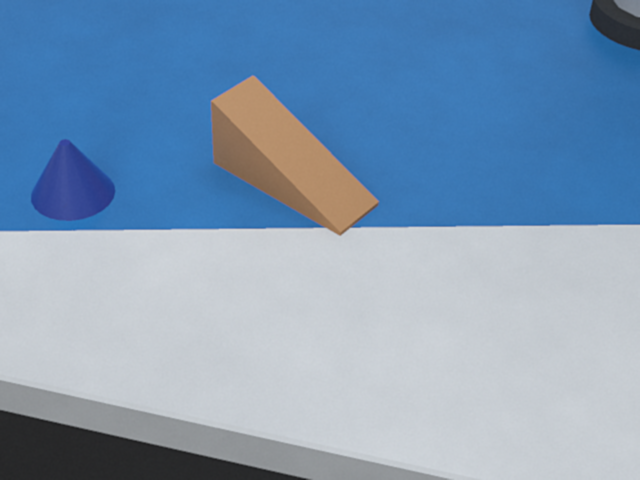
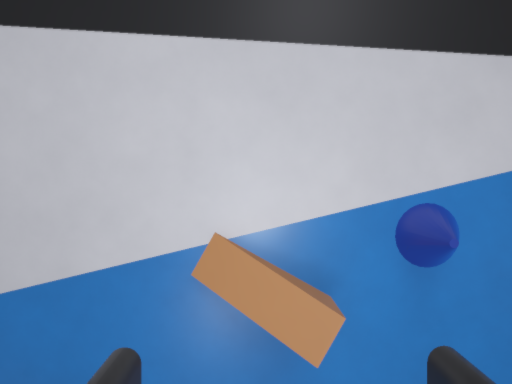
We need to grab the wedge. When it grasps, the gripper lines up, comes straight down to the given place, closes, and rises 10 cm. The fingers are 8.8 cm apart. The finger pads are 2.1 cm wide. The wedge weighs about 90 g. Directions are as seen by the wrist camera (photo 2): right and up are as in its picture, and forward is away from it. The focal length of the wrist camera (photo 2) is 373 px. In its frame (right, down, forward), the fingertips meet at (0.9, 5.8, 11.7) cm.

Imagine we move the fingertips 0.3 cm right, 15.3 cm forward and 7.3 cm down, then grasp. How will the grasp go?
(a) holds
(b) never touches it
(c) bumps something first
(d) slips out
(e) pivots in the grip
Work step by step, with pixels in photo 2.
Open fingertips: (210, 373) and (332, 372)
Their height above the table: 2.3 cm
Way in: clear.
Between the pads: nothing. They close 0.5 cm to the side of it.
Answer: b

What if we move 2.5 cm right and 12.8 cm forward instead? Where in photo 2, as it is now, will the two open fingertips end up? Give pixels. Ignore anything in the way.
(240, 280) and (374, 280)
